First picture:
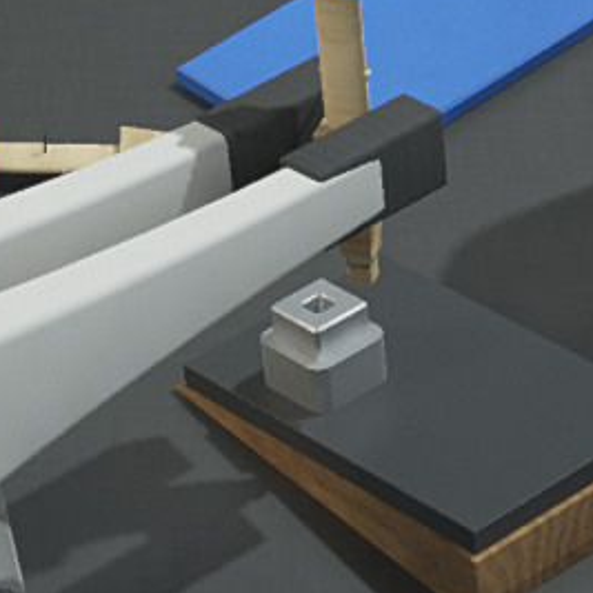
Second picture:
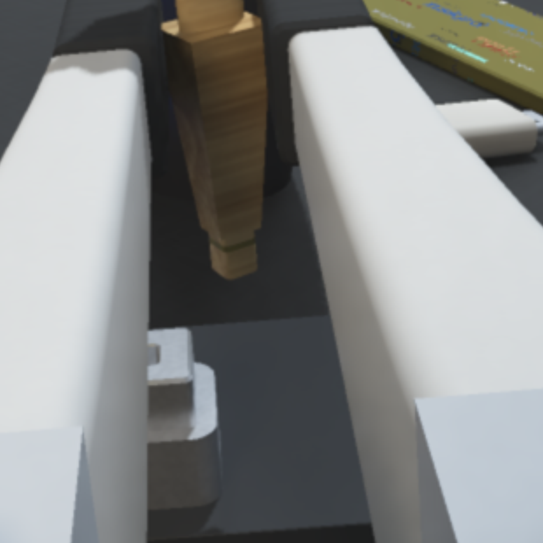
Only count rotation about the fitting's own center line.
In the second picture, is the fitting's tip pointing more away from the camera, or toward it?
away
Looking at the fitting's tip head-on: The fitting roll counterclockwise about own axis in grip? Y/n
no
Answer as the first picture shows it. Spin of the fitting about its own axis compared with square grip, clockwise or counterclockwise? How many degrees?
28 degrees counterclockwise
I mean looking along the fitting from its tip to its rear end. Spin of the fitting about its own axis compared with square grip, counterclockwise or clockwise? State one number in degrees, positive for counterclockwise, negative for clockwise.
-28
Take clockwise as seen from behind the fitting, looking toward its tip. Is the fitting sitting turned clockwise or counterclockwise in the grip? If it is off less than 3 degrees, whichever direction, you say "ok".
counterclockwise
